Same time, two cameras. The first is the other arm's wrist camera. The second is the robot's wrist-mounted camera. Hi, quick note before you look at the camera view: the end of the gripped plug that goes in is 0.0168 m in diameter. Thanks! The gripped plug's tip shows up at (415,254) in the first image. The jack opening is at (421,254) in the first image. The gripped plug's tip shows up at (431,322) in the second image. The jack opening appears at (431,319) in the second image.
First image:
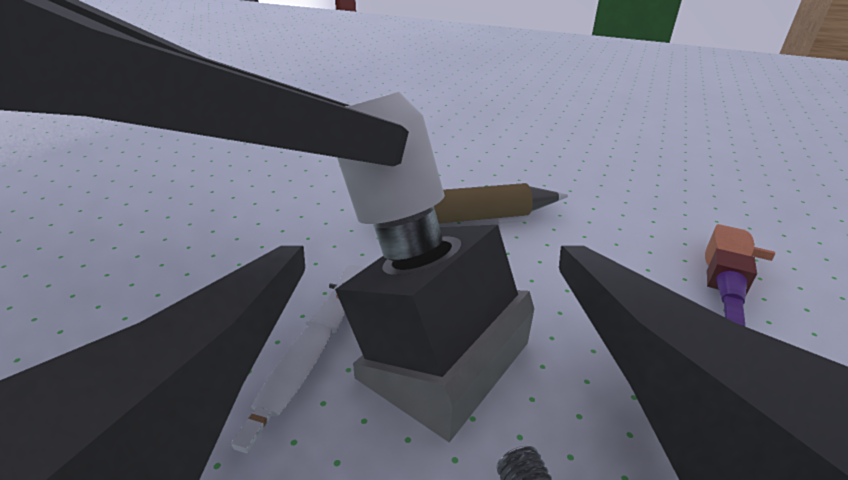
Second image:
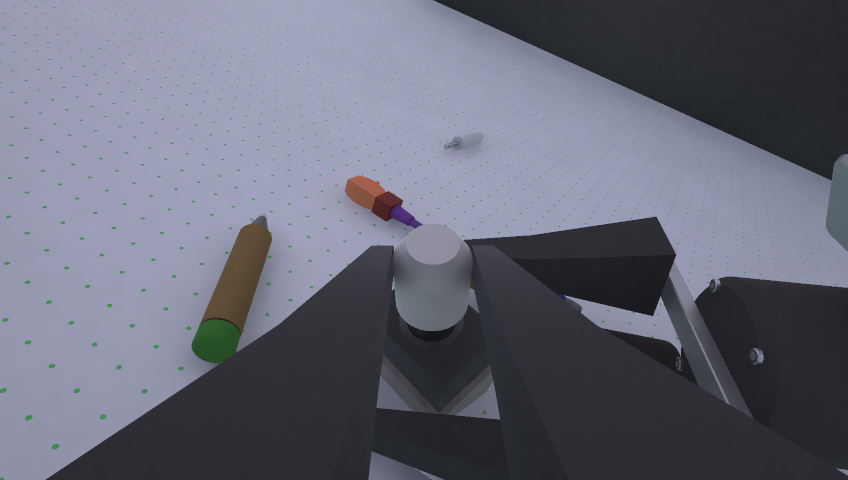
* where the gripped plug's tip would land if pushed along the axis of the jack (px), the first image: (416,256)
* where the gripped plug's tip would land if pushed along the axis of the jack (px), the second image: (431,323)

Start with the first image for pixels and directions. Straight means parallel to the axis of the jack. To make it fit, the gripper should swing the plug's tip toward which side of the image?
Right
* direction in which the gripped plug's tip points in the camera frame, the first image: [0.26, 0.91, 0.31]
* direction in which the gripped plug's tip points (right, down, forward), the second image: [0.00, 0.66, 0.75]
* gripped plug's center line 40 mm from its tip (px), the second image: (432,248)
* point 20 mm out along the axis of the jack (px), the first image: (397,186)
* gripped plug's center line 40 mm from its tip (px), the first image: (371,108)
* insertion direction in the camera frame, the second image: [0.00, 0.62, 0.78]
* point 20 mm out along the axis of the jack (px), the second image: (432,288)
